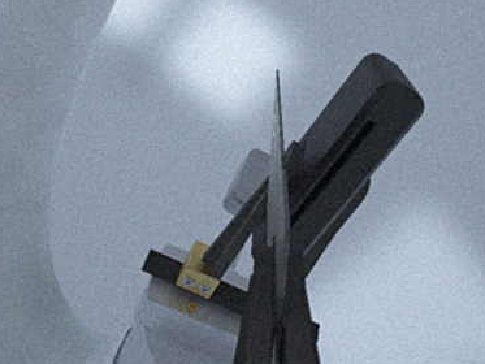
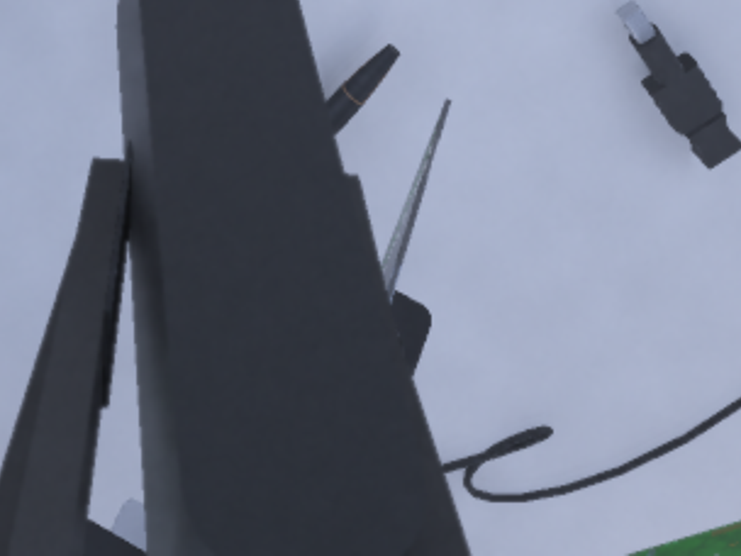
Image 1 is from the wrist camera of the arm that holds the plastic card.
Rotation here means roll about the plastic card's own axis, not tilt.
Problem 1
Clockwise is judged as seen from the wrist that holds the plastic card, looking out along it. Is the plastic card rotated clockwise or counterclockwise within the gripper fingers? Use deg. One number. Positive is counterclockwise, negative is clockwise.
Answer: 0
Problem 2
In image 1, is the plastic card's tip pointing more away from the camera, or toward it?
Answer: Away
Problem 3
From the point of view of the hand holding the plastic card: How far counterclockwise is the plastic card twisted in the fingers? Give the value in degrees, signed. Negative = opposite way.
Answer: 0
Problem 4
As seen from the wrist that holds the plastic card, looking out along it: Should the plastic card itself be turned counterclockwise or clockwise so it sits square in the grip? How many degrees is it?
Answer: 0°
